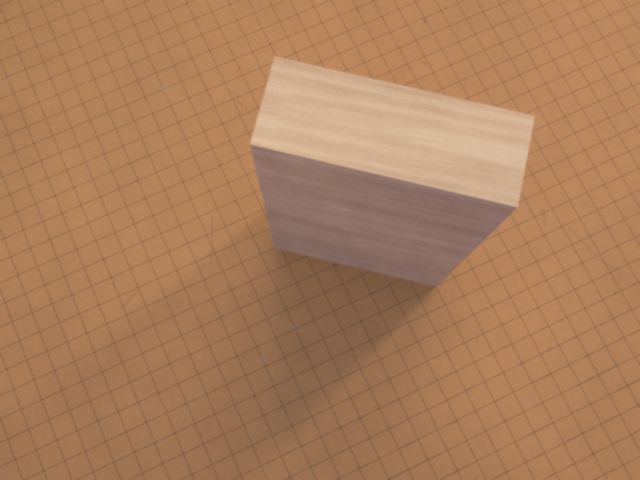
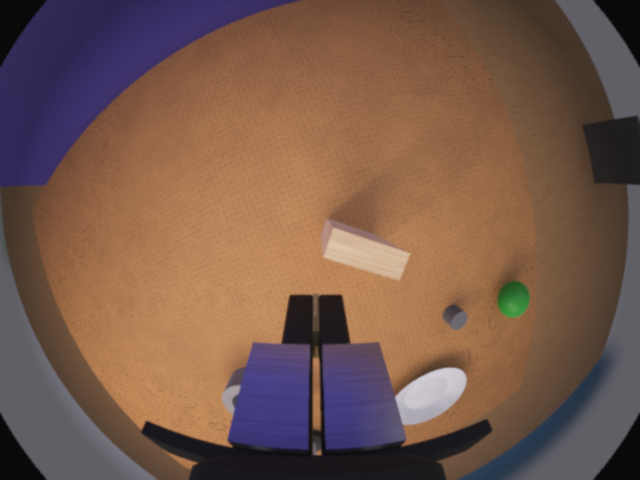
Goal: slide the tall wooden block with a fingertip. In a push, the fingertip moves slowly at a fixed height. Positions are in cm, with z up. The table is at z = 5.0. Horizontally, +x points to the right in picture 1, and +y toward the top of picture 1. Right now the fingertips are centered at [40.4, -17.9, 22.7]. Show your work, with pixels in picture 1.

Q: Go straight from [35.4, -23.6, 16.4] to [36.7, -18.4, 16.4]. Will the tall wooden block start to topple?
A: Center of mass: [373, 197]
Path: [360, 274] to [403, 88]
The push is 11.4 cm up, and the edge of the base is 1.3 cm past the center of mass.
Tipping takes table friction over about 0.1, and most tables have more.
Answer: Yes
